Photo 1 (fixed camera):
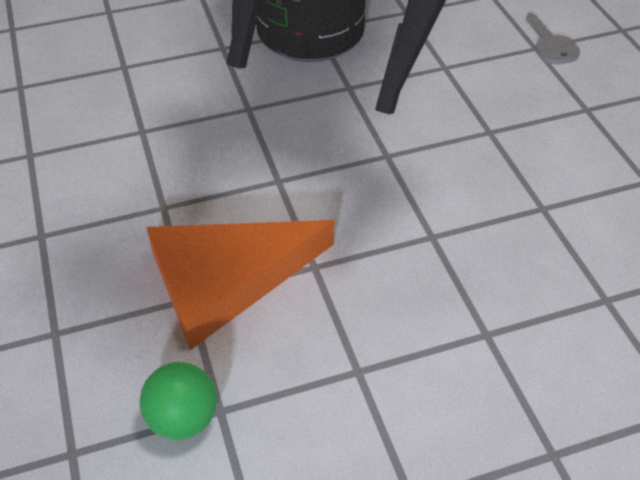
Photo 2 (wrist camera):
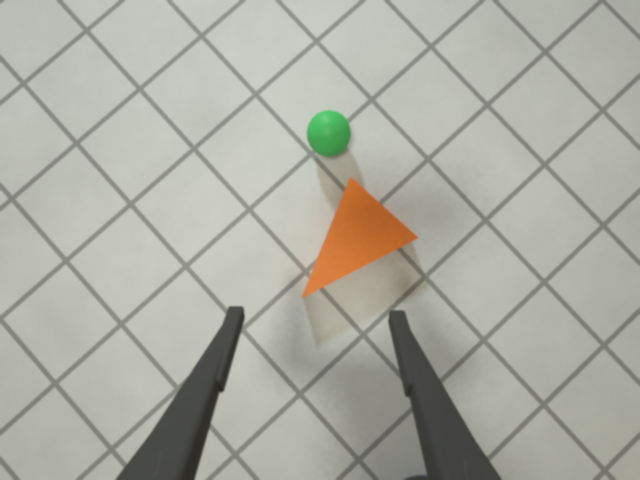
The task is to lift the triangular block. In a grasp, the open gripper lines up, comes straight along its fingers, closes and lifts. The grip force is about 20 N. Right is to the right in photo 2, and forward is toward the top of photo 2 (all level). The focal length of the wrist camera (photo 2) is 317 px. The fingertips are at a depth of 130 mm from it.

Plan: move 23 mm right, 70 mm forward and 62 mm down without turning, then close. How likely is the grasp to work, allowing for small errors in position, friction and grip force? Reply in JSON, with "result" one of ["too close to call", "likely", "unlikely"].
{"result": "unlikely"}

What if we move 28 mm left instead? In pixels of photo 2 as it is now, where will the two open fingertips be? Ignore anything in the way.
(177, 311) and (321, 315)

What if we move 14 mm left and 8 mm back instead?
(211, 332) and (355, 336)
